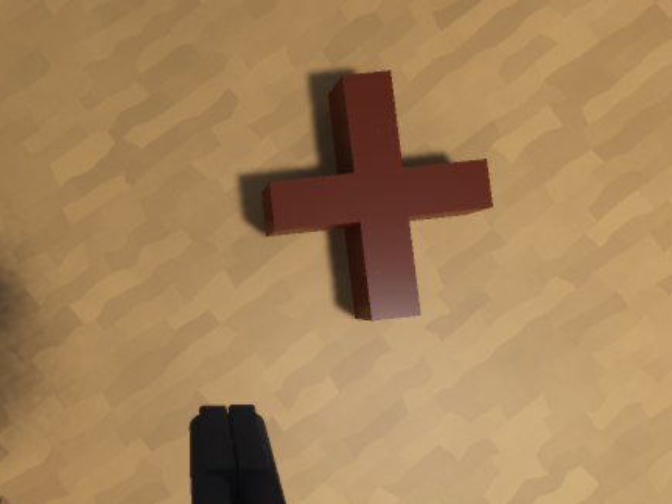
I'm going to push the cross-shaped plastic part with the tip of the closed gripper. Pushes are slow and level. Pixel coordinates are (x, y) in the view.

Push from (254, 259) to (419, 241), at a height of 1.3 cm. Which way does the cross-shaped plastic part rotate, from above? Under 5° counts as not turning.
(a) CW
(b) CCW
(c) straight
b
